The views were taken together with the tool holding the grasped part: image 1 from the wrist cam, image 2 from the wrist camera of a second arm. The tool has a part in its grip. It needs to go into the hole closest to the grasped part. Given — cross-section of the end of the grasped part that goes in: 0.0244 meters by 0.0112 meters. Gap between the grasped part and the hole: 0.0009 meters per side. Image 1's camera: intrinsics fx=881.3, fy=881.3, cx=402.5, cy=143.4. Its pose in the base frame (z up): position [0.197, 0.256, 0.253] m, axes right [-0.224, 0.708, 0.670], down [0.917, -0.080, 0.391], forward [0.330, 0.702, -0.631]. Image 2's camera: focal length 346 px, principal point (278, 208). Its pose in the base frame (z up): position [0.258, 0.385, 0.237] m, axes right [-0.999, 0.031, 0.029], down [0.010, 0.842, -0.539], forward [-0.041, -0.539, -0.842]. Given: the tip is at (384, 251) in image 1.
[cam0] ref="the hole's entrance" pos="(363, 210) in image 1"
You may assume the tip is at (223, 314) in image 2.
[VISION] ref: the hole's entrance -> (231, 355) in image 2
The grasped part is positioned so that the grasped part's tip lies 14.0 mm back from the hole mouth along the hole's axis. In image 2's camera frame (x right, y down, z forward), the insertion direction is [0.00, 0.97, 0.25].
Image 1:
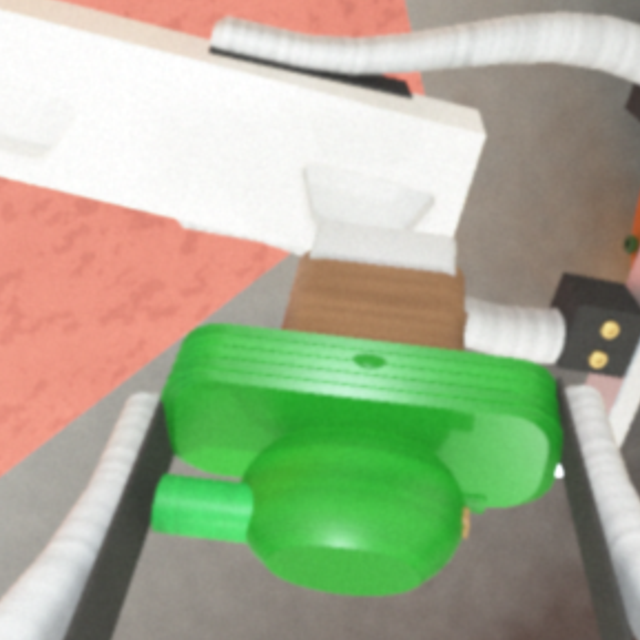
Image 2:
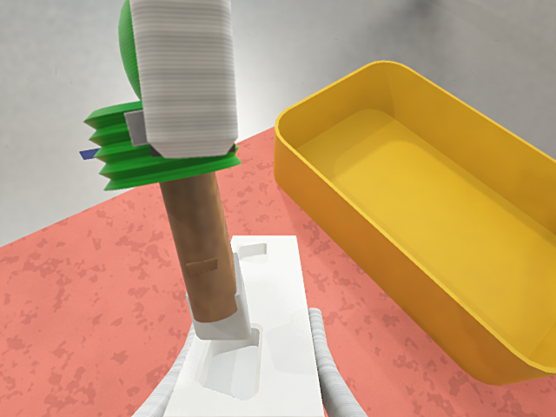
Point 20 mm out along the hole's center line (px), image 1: (359, 258)
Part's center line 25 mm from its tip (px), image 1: (372, 348)
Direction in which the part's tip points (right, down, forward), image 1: [0.06, -0.49, 0.87]
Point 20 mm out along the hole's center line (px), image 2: (228, 281)
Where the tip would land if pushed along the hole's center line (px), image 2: (226, 368)
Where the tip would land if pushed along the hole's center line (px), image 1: (385, 218)

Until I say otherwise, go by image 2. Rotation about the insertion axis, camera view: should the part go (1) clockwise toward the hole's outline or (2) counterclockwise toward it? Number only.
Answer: 1

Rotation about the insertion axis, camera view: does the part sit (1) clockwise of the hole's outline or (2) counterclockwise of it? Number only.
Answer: 2

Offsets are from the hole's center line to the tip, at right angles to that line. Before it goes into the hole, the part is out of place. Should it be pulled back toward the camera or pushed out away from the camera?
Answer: Pushed out

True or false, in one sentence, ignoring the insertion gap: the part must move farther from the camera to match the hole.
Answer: True, it must move farther from the camera.

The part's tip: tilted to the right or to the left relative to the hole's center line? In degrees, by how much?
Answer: Right, 10°

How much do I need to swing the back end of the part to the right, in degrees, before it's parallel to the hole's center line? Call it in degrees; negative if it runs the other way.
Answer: 10

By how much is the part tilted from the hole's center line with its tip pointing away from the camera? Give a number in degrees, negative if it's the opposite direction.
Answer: -3

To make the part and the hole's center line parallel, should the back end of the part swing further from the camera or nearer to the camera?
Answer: Nearer

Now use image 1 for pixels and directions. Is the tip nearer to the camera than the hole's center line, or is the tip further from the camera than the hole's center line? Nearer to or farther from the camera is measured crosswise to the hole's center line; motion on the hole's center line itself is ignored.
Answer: Further

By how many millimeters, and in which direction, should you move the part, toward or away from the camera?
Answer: 2 mm toward the camera
